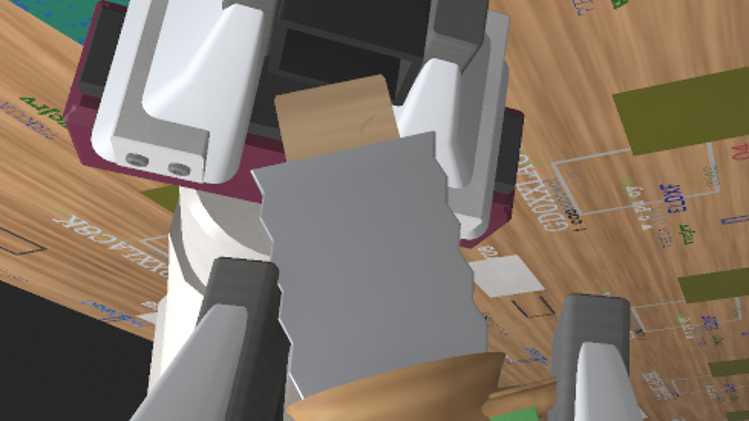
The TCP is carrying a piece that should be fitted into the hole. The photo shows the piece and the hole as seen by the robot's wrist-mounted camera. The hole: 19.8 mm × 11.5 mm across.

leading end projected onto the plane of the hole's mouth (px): [337, 69]
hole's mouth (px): [344, 65]
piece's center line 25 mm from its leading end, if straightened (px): [306, 237]
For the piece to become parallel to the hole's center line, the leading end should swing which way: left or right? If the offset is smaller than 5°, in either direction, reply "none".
right
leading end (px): [332, 98]
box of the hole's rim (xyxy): [278, 28, 411, 99]
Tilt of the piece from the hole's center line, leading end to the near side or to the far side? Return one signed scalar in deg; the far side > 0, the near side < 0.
-0.6
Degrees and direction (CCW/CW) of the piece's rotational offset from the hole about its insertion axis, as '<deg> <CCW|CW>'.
17.3 CCW
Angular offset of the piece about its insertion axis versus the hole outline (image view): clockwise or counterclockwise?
counterclockwise
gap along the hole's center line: 5.7 mm
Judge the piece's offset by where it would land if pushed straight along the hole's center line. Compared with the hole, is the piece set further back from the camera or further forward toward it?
Further back
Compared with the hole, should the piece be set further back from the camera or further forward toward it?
Further forward
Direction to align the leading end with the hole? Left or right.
right
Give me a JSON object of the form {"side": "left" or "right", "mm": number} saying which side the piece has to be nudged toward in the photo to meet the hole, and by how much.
{"side": "right", "mm": 0.9}
